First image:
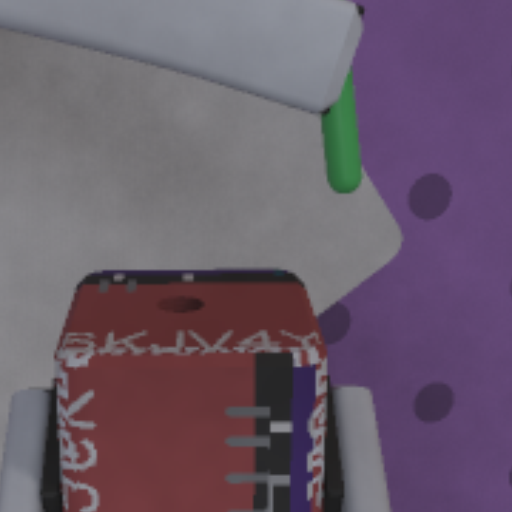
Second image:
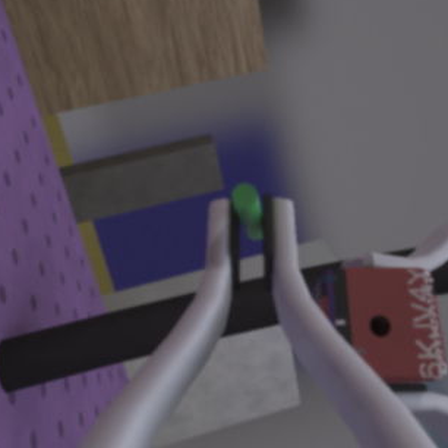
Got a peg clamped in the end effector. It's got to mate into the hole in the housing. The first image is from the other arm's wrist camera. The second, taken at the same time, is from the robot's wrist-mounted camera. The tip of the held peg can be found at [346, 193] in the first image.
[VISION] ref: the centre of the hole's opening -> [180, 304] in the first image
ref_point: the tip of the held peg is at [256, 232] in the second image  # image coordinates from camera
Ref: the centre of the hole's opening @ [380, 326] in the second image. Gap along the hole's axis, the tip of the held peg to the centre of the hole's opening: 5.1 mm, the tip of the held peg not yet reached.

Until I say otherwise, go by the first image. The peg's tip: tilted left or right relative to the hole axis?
right

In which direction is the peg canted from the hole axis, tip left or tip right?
right

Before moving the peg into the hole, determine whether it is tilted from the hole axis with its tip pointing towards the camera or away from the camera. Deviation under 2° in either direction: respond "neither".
towards

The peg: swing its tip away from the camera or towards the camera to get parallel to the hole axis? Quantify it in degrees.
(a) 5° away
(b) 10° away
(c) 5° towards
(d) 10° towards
a

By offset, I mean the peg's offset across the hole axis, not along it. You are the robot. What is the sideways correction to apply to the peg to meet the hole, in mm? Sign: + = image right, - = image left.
-20.1 mm

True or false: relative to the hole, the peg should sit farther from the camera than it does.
False
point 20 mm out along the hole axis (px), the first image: [178, 125]
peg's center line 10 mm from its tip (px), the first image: [338, 121]
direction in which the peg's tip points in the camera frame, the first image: [0.13, 0.97, 0.22]
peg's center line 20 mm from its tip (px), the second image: [251, 216]
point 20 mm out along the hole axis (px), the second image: [402, 313]
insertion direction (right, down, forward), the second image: [-0.01, 0.45, 0.89]
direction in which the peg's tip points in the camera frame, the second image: [0.07, 0.33, 0.94]
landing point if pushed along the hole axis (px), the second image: [255, 237]
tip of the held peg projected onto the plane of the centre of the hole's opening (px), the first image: [344, 229]
